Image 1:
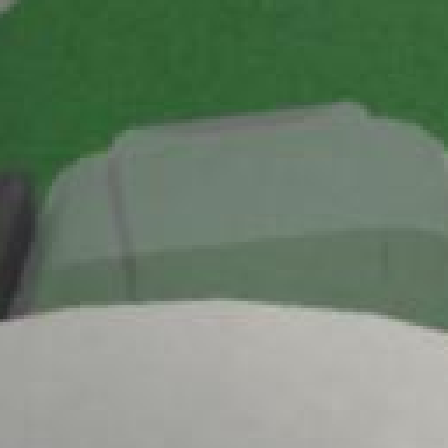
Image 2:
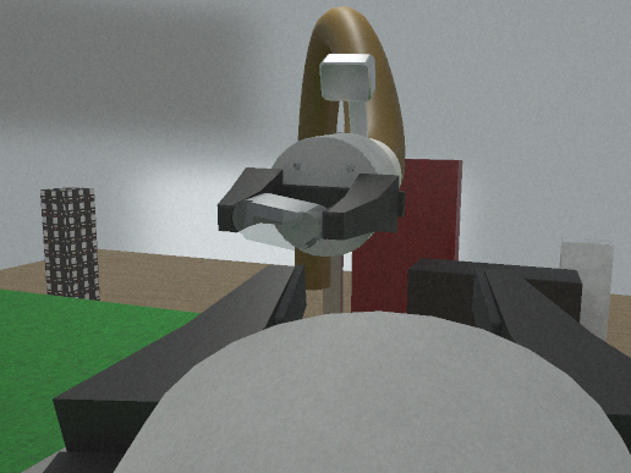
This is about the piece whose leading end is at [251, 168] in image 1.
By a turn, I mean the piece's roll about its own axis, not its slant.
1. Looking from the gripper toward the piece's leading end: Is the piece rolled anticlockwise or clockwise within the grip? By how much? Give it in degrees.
9 degrees anticlockwise
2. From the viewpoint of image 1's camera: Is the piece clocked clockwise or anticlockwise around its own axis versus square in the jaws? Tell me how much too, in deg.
9 degrees anticlockwise
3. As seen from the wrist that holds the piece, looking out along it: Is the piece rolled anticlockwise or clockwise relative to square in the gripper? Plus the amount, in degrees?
9 degrees anticlockwise
